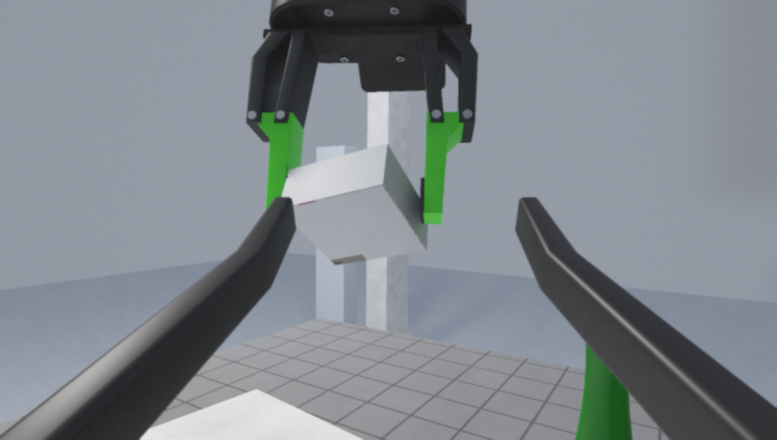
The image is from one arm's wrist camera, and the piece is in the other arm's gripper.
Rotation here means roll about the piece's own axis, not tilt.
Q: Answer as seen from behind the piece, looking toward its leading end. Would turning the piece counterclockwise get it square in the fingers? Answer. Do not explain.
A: Yes
